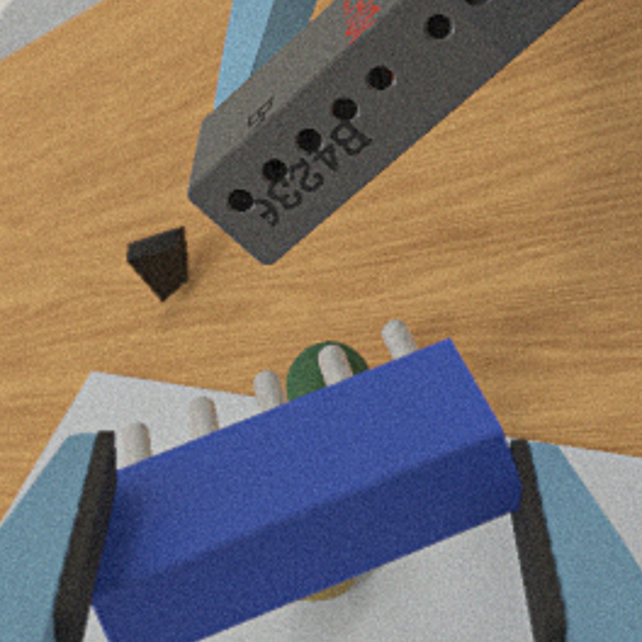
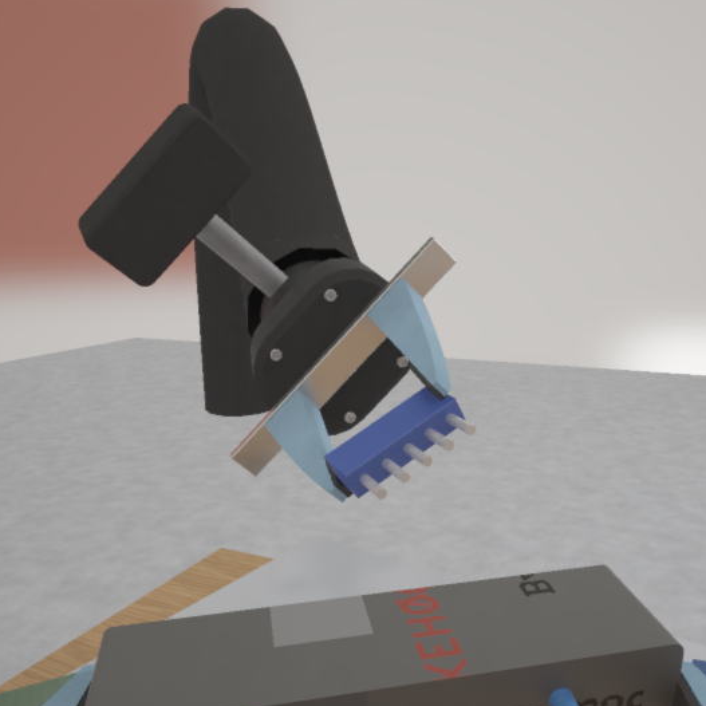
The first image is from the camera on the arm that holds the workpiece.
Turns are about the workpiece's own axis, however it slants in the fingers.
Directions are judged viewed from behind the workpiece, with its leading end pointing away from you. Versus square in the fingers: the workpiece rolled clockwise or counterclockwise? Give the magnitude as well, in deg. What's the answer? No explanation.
19.3° counterclockwise

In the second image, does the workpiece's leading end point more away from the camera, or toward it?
toward
